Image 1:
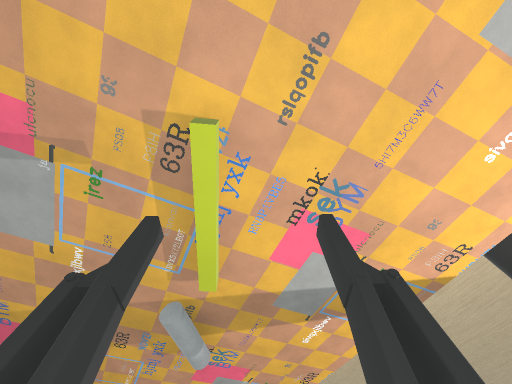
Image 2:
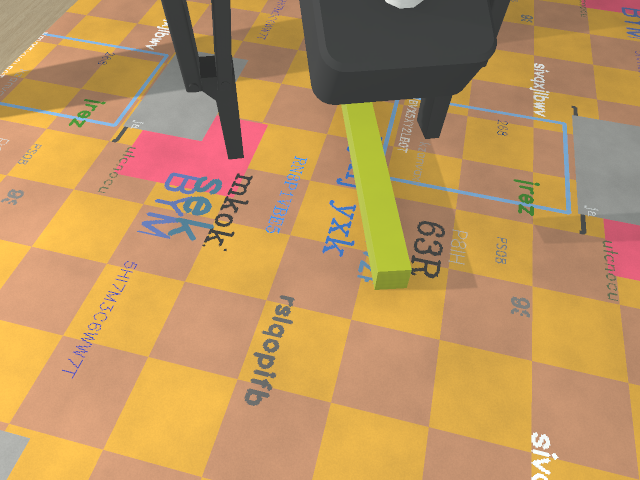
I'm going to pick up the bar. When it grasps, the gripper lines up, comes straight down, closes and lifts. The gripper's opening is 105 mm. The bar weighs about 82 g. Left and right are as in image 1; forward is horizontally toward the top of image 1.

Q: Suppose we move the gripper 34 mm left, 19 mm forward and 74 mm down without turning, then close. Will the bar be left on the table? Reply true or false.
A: false

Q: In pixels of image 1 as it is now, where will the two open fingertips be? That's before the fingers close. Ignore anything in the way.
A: (148, 159) and (263, 158)
